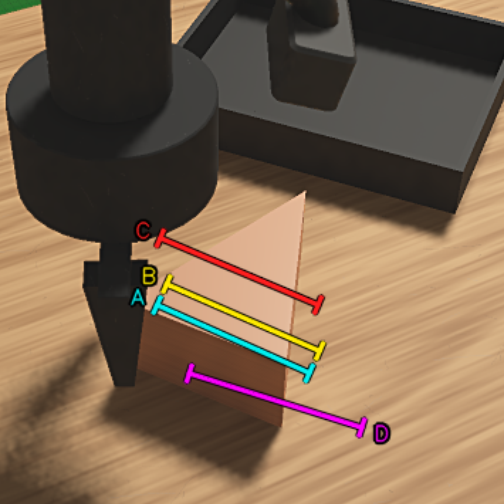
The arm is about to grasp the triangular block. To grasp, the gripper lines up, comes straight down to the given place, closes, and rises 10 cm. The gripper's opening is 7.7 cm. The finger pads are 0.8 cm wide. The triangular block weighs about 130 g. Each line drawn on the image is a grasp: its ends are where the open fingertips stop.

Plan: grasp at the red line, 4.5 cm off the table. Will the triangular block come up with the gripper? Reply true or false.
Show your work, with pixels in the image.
Open fingertips: (160, 238) and (318, 304)
Way in: clear.
Between the pads: nothing. They close 0.4 cm short of it.
Answer: false
